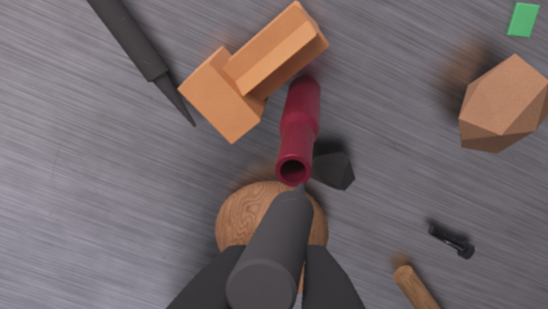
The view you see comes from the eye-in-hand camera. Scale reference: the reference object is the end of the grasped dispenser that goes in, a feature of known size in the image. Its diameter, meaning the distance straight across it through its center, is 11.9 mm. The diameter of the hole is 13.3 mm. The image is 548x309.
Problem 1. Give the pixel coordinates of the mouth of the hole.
x=293, y=171
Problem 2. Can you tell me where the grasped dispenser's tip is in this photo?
x=301, y=185
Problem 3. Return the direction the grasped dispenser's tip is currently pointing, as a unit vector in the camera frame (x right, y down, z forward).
[0.03, -0.22, 0.98]
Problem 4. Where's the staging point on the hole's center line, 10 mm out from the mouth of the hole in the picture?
x=291, y=180
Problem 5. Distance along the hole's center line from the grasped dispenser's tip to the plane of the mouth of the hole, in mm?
13.1 mm
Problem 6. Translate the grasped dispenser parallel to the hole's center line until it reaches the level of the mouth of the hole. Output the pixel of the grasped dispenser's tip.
x=303, y=172
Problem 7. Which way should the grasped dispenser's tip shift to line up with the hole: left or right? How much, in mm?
left, 5.1 mm
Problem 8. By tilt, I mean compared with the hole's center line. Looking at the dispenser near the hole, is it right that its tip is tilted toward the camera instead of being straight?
No
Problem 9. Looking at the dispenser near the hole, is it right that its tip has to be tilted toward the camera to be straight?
Yes
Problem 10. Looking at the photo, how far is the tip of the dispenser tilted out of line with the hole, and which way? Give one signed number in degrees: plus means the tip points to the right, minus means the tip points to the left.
4°
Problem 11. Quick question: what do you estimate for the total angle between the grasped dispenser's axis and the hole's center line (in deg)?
16 deg
